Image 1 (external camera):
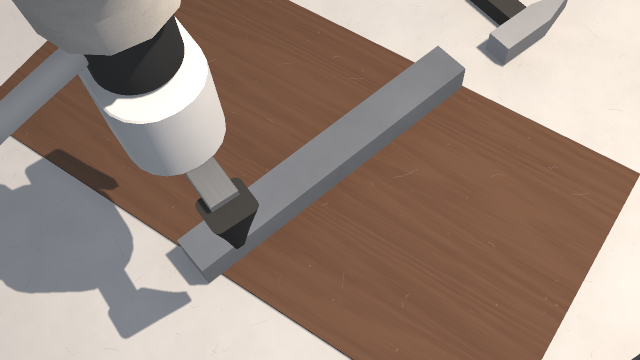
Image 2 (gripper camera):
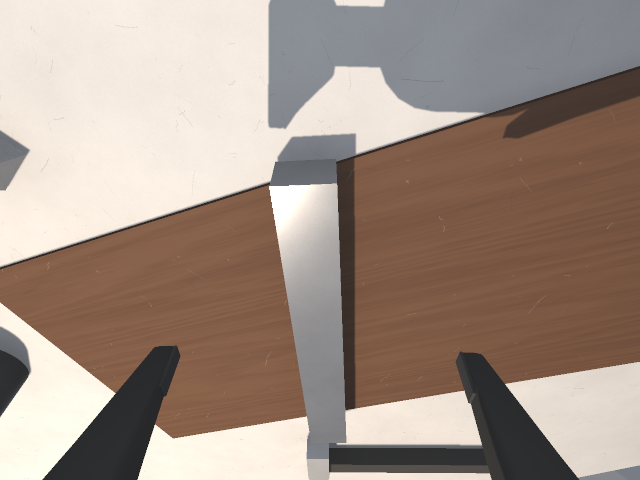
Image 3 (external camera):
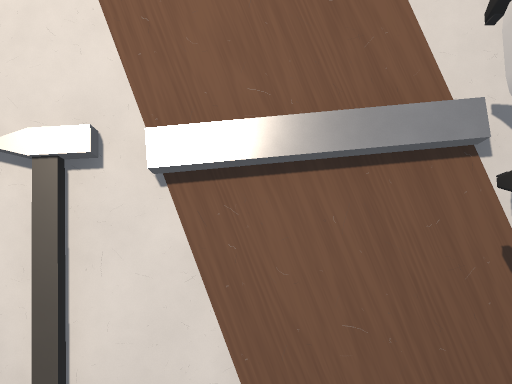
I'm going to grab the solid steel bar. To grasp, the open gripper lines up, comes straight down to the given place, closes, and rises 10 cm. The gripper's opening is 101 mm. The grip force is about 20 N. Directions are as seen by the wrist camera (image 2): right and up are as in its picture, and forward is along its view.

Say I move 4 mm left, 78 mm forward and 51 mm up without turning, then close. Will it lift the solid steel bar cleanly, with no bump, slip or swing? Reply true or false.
false

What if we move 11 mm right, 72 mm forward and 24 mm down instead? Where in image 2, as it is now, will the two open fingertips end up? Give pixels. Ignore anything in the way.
[247, 354] and [429, 358]

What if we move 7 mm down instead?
[179, 370] and [457, 376]

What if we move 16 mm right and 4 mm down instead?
[222, 362] and [500, 368]

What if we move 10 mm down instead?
[179, 378] and [457, 384]
